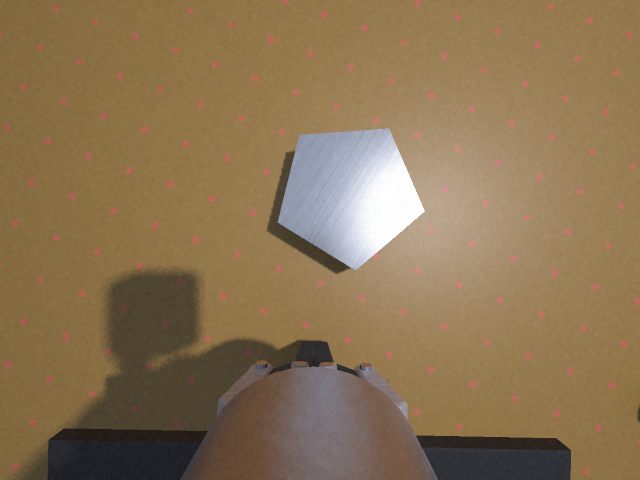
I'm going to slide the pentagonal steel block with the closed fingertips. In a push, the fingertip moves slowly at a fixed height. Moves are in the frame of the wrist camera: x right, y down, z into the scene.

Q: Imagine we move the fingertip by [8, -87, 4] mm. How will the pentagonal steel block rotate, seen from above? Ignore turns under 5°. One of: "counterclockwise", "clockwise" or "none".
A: clockwise

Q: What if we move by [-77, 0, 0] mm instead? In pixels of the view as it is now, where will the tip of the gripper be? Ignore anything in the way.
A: [162, 360]

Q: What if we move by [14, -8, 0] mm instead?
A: [341, 345]

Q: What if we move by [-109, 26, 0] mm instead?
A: [99, 410]
